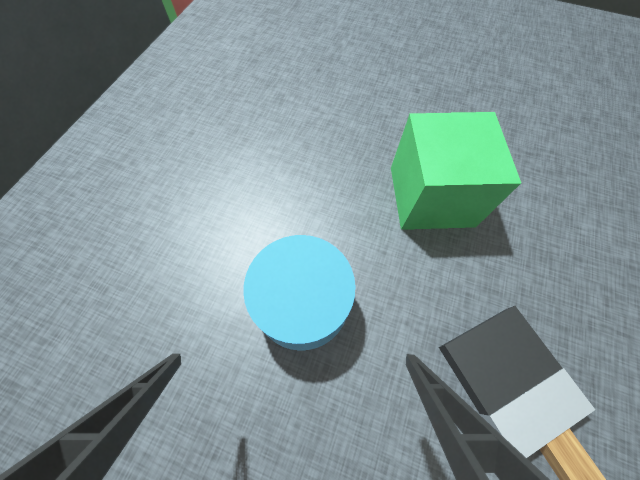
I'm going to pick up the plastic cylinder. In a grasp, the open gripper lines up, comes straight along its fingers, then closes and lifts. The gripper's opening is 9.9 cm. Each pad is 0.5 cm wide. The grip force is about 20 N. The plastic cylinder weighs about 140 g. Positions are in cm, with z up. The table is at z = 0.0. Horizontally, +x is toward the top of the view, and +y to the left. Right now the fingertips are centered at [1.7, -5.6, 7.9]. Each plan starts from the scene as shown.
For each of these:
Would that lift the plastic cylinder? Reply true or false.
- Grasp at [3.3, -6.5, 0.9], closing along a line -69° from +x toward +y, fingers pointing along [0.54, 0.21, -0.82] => false
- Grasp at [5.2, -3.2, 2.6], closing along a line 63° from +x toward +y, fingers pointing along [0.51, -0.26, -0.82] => false
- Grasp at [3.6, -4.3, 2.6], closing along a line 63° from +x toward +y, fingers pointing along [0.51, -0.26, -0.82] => false
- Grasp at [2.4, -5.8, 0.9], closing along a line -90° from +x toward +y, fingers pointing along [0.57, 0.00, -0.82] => false
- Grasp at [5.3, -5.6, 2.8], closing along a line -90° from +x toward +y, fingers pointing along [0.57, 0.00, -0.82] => true
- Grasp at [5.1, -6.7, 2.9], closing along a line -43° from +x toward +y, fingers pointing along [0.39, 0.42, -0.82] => true
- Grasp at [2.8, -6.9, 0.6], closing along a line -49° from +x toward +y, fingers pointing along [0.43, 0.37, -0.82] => false
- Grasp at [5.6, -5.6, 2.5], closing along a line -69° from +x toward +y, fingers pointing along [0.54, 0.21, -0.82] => true
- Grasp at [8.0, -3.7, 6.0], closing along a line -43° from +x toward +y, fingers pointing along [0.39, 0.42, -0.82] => false
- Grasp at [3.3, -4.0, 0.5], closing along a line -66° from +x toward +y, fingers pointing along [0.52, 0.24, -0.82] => false
